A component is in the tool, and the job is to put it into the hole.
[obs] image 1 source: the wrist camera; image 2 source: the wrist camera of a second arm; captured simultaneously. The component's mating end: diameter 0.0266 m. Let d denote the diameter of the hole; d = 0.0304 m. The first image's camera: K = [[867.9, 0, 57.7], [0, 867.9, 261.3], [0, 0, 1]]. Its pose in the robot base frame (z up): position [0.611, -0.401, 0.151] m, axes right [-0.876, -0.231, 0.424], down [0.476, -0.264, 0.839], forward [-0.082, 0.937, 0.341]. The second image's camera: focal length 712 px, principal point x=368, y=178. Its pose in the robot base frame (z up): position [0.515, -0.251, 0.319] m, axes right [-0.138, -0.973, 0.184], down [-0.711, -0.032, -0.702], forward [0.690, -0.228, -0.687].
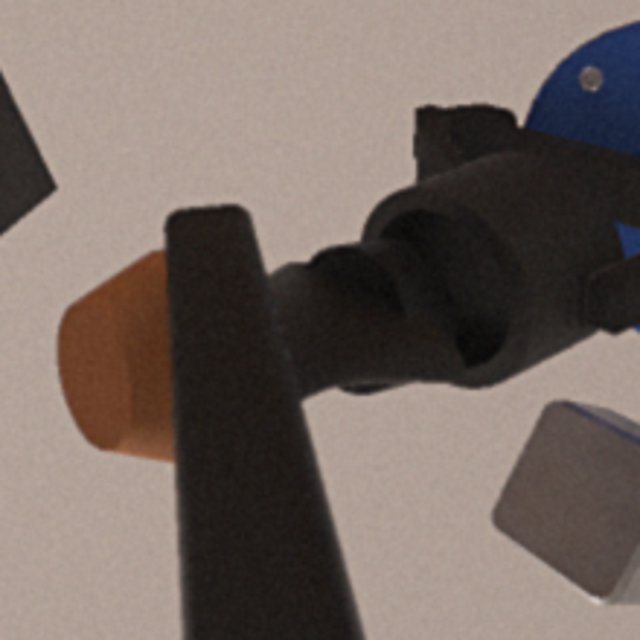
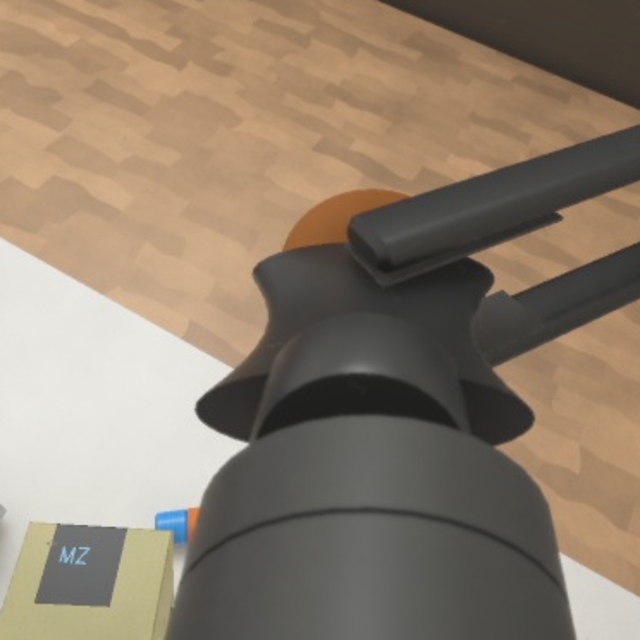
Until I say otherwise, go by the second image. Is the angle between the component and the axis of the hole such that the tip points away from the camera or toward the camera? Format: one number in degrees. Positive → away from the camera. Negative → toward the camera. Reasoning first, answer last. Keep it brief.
Tip at x=360, y=464
30 mm back along its center line: x=369, y=330
If it were straight, that would be at x=369, y=299
The difference has a component of 28.9 px away from the camera
At about 4.92 px/mm, that's 28.9 / 4.92 = 5.9 mm
Its back end leans asin(5.9 / 30) = 11° that way, so its tip points toward the camera
Final answer: -11
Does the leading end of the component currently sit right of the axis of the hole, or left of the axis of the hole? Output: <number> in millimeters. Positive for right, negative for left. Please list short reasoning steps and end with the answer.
Tip at x=360, y=464, hole at x=374, y=534
Gap along the axis ≈ 7.5 mm
Pushed straight in, it lands at x=357, y=522
Its miss has a component of 18.0 px left
Scale that way ≈ 9.16 px/mm
Offset = 18.0 / 9.16 = 2.0 mm
Final answer: -2.0
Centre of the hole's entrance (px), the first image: x=436, y=290
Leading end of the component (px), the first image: x=396, y=309
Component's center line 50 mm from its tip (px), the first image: x=165, y=359
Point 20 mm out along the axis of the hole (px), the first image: x=352, y=327
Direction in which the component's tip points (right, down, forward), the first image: [0.89, -0.13, 0.44]
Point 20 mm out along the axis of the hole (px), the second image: x=378, y=395
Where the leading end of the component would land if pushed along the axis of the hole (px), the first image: x=426, y=296
